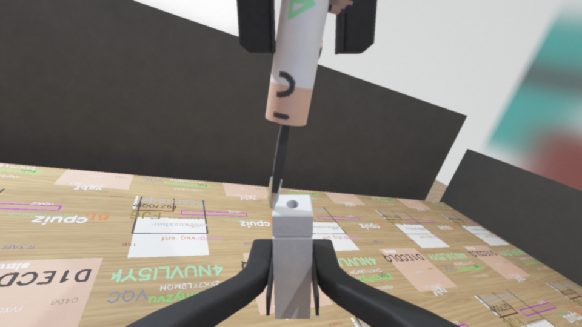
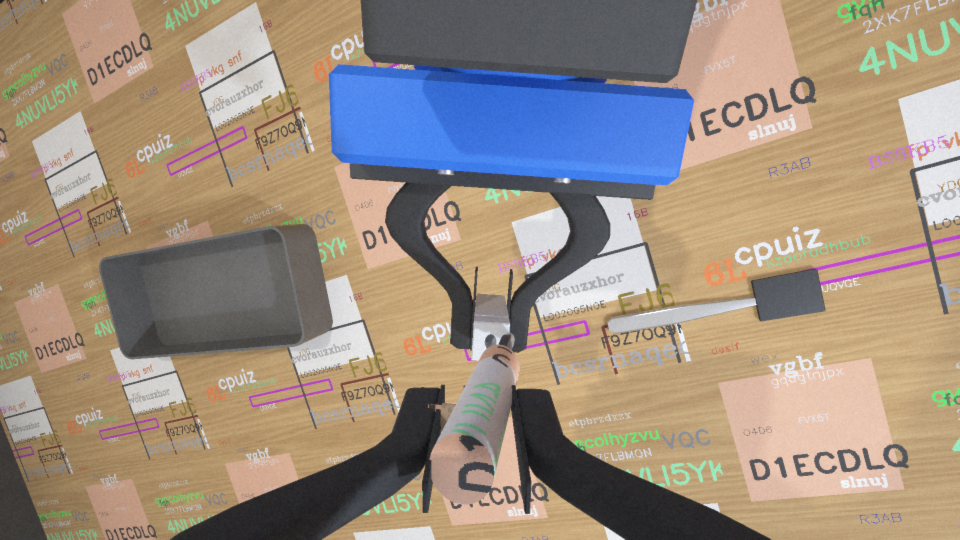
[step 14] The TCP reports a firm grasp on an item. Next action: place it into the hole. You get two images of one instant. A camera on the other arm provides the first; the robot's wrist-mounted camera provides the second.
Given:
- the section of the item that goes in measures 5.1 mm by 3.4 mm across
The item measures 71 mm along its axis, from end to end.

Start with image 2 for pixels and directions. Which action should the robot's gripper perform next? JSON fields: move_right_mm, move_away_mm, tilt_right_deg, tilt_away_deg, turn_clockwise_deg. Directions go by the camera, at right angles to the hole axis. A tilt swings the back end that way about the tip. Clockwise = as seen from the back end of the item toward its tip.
{"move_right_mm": -6.6, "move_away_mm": 1.2, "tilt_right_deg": 10, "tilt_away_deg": 2, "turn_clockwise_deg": 3}
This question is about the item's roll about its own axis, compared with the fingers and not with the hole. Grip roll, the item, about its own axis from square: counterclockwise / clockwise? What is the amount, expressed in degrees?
0°
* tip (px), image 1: [271, 206]
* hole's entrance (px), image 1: [292, 203]
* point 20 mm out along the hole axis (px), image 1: [292, 140]
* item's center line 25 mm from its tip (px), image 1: [285, 125]
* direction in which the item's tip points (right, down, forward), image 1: [-0.17, 0.93, 0.33]
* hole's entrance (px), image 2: [490, 342]
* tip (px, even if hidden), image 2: [510, 337]
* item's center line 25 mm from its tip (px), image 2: [499, 365]
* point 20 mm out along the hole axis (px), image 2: [491, 366]
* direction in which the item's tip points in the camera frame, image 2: [0.18, -0.15, 0.97]
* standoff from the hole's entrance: 0.3 mm
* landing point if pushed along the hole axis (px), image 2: [510, 337]
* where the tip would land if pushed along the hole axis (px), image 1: [271, 207]
